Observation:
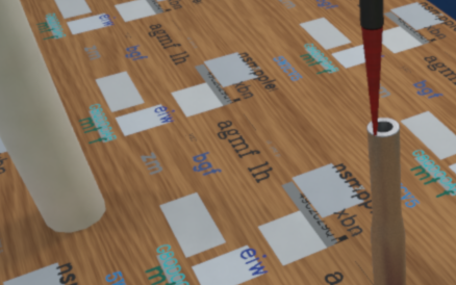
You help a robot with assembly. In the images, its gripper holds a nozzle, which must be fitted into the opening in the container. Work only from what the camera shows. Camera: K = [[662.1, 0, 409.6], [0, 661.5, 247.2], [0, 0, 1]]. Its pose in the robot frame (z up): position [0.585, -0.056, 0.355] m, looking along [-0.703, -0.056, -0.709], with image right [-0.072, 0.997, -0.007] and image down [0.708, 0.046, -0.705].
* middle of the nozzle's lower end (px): (375, 134)
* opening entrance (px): (383, 126)
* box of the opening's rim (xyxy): [373, 121, 393, 132]
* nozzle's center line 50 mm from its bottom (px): (372, 35)
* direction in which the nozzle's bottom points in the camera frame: [-0.01, 0.78, 0.63]
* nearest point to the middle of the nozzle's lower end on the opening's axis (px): (383, 124)
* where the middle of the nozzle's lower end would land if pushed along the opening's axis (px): (375, 137)
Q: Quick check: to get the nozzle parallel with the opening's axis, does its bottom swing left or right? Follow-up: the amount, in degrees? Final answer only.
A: right, 1°
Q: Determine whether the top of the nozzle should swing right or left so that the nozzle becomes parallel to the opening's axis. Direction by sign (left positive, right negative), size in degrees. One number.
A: 1
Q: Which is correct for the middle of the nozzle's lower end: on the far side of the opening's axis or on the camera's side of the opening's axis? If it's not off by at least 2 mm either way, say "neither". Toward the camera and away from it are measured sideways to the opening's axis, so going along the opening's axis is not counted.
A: camera's side
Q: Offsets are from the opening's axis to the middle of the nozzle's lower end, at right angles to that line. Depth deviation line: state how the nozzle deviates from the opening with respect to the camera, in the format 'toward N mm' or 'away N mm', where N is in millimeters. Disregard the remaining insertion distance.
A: toward 8.9 mm
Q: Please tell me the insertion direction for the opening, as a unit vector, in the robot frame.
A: [0.00, 0.00, -1.00]
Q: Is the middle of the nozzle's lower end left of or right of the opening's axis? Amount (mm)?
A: left, 4.2 mm
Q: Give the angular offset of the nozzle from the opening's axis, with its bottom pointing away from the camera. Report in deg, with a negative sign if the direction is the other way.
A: -6
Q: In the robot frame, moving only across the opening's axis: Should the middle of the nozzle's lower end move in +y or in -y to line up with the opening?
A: +y
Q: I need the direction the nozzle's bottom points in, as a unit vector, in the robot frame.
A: [0.11, -0.01, -0.99]
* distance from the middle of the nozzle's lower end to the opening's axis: 9.8 mm
